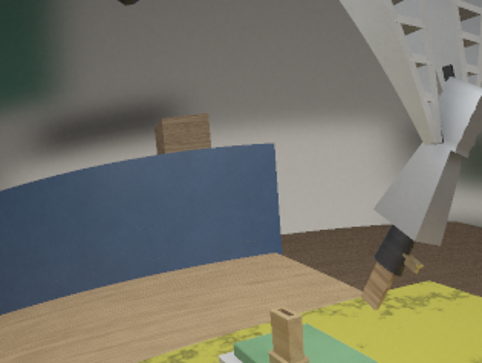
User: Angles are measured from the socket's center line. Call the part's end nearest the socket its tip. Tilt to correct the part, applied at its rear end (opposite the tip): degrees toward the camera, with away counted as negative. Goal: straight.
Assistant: -12°
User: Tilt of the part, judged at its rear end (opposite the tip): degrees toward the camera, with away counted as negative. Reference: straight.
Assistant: 12°
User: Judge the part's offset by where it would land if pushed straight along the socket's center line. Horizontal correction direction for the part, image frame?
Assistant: left
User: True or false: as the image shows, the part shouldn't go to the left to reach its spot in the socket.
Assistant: False
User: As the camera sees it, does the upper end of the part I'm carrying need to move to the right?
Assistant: No
